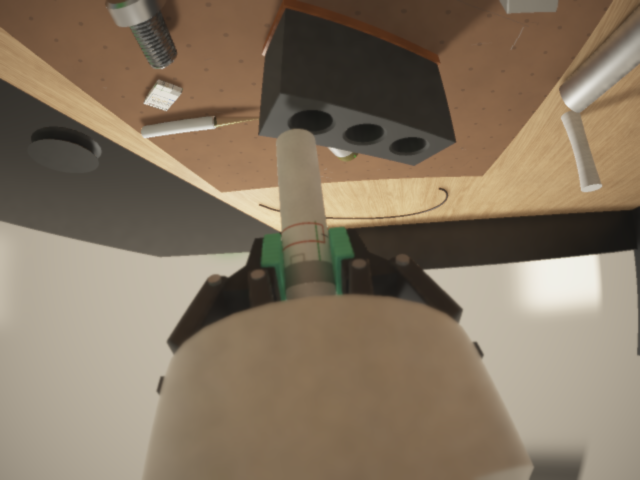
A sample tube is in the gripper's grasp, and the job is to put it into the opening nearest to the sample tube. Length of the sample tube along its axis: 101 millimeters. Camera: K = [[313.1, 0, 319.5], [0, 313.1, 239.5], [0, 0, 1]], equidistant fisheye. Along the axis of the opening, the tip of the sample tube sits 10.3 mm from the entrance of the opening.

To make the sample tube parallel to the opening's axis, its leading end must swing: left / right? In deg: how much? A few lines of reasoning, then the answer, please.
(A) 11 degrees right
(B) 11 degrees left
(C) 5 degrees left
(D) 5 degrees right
Leading end at x=295, y=140
50 mm back along its center line: x=304, y=231
If it were straight, that would be at x=295, y=239
The difference has a component of 9.6 px right
At about 2.29 px/mm, that's 9.6 / 2.29 = 4.2 mm
Its tail end leans asin(4.2 / 50) = 5° that way, so its leading end points left
Final answer: D
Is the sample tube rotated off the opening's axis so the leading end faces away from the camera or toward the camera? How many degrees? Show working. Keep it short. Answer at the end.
If it were straight, the sample tube would be seen about 61° from end-on
It's seen about 49° from end-on
Its tail end leans 61 - 49 = 12° toward the camera, so its leading end points away from the camera
Final answer: away, 12 degrees
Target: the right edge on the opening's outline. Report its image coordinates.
x=333, y=123
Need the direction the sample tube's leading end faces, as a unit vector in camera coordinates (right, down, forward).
[-0.11, -0.92, 0.39]
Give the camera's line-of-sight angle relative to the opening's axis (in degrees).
58 degrees
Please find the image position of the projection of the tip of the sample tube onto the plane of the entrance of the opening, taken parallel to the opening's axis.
x=295, y=123
